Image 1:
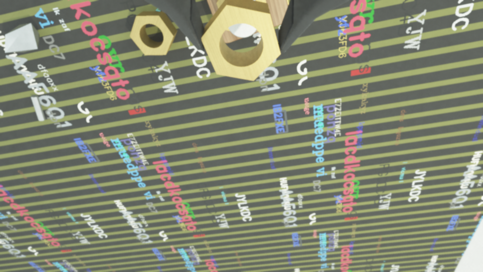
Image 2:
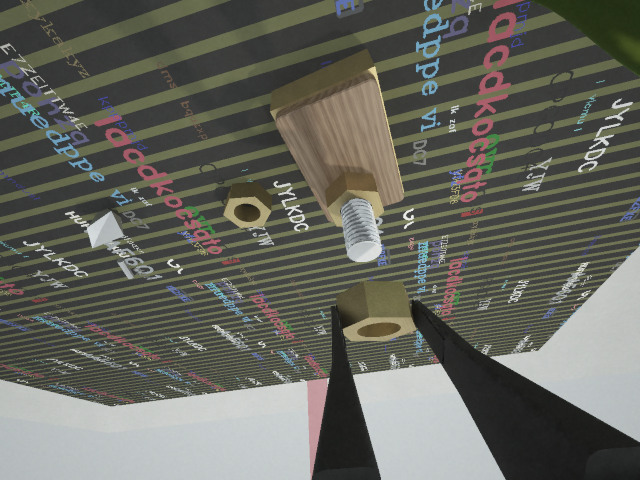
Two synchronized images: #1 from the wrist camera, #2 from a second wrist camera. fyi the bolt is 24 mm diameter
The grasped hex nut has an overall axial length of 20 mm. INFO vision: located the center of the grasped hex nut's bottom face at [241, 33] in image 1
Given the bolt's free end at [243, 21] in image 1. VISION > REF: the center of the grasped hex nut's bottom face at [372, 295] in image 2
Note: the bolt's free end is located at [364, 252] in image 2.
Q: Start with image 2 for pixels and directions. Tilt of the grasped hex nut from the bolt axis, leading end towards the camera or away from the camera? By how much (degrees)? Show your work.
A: If it were straight, the grasped hex nut would be seen about 63° from end-on
It's seen about 67° from end-on
Its back end leans 67 - 63 = 4° away from the camera, so its leading end points towards the camera
Answer: towards, 4°

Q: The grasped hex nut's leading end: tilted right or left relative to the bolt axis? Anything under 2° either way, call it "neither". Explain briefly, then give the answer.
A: Leading end at [372, 295]
20 mm back along its center line: [378, 329]
If it were straight, that would be at [379, 328]
The difference has a component of 0.7 px left
At about 1.84 px/mm, that's 0.7 / 1.84 = 0.4 mm
Its back end leans asin(0.4 / 20) = 1° that way, so its leading end points right
Answer: neither
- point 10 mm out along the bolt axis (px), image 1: [242, 24]
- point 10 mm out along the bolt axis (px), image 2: [367, 265]
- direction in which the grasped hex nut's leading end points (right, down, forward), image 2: [-0.05, -0.81, 0.59]
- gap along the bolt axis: 32.4 mm
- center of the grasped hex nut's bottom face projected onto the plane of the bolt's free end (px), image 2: [363, 252]
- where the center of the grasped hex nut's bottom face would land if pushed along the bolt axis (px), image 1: [242, 19]

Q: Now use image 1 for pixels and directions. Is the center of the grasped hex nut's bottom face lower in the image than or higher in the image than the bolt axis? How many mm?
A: higher, 0.8 mm
